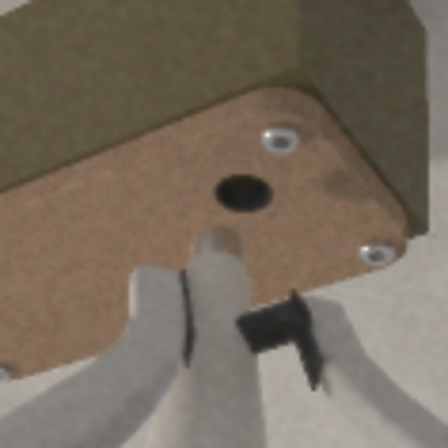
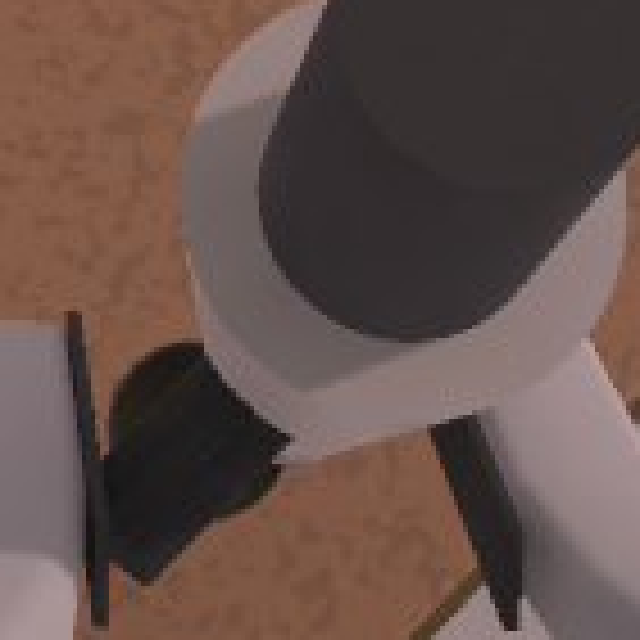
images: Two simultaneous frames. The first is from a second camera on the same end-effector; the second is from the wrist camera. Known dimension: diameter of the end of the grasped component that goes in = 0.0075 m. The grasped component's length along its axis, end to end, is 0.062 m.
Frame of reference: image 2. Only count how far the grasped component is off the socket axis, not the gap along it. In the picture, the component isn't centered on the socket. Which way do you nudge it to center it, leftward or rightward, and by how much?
Leftward, 3.3 mm
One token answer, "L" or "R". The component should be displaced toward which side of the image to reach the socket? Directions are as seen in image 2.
L
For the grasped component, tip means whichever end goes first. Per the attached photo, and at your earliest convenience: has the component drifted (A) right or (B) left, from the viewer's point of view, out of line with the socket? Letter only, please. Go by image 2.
A
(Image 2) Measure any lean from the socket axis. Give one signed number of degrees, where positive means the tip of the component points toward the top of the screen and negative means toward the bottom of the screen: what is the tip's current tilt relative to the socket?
2
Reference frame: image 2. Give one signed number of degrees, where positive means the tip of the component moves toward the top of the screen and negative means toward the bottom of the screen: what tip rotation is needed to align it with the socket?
-2
